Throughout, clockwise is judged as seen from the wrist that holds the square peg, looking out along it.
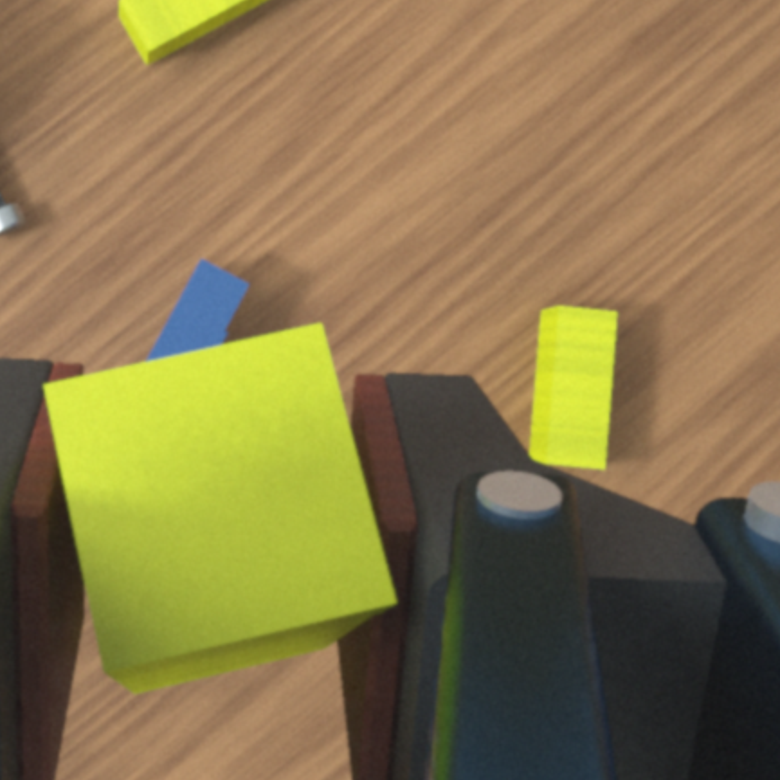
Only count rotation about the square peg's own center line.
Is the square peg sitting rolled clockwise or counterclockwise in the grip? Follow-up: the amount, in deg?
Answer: Counterclockwise, 15°
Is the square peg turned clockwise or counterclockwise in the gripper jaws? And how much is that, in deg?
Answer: Counterclockwise, 15°
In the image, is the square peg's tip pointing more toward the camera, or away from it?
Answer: Away
